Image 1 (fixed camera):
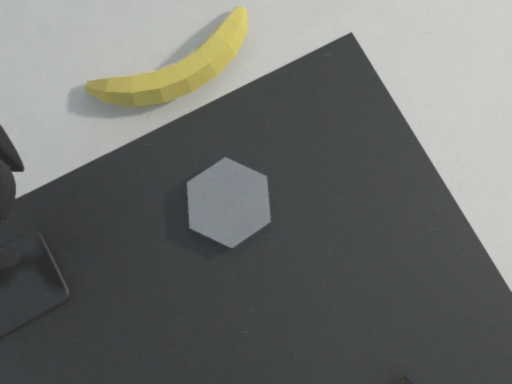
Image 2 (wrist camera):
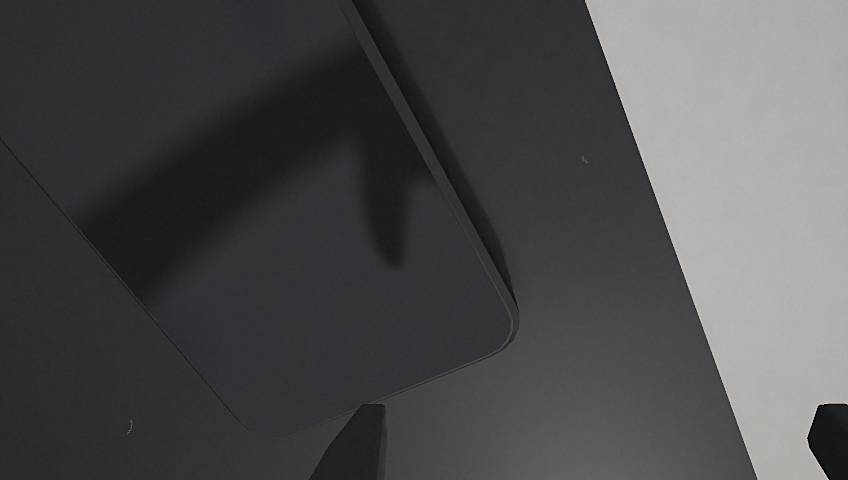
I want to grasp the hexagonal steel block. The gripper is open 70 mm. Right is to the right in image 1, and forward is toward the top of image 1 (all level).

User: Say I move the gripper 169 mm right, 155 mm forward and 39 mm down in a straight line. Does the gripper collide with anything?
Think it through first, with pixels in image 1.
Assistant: Path of the gripper's tip: (17, 213) to (227, 58)
Height above the table: 38 mm to 0 mm
After 105 mm, a finger hits the banana at (124, 95).
Answer: Yes
